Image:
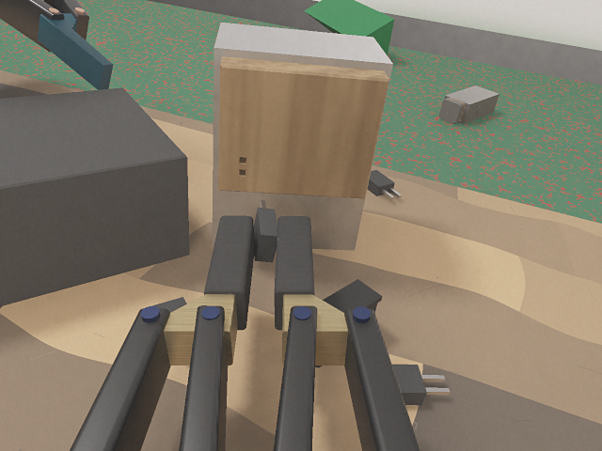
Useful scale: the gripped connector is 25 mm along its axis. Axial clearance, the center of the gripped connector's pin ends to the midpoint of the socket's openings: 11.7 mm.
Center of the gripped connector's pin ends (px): (261, 208)
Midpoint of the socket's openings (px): (242, 166)
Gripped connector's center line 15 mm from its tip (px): (264, 231)
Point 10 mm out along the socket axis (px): (242, 180)
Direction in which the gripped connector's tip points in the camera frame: [-0.14, -0.57, 0.81]
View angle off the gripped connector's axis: 33 degrees
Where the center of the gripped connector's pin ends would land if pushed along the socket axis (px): (261, 191)
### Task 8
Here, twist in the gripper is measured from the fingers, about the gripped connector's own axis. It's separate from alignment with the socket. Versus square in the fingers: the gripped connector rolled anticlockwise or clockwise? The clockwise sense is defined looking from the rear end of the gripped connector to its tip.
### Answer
Clockwise
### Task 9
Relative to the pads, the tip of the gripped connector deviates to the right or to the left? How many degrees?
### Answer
Left, 7 degrees
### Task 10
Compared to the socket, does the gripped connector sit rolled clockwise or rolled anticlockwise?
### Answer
Clockwise
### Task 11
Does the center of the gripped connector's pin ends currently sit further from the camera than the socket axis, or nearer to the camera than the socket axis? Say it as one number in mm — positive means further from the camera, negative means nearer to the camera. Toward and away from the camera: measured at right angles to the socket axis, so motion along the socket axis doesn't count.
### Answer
+10
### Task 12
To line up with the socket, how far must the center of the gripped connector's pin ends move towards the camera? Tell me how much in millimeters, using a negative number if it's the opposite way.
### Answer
+10
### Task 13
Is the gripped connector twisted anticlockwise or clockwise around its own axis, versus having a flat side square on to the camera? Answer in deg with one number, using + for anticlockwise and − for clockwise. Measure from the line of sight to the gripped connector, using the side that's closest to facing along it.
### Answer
-16
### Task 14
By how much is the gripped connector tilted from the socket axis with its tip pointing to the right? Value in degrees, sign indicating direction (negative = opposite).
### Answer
-4
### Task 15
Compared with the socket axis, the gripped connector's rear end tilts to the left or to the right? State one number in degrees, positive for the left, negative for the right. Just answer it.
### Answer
-4
